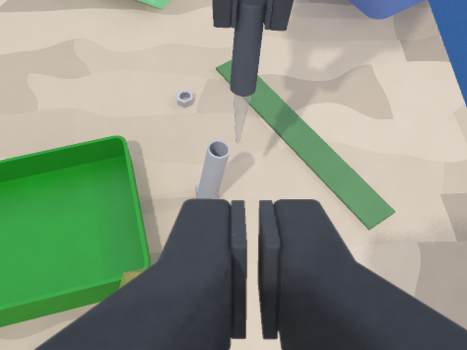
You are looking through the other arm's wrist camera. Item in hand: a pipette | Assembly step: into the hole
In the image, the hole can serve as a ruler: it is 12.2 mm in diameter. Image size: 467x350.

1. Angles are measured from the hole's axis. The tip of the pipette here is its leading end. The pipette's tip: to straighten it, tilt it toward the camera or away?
Away, by 8°.

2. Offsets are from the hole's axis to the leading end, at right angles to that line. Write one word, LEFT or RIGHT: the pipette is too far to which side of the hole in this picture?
RIGHT

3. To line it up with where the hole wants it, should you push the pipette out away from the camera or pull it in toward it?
Pull in

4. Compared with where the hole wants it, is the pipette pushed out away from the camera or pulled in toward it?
Pushed out

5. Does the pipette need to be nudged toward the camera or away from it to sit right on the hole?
Toward it

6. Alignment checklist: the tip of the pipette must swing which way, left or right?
left

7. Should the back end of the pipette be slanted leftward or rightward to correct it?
It should be slanted rightward.
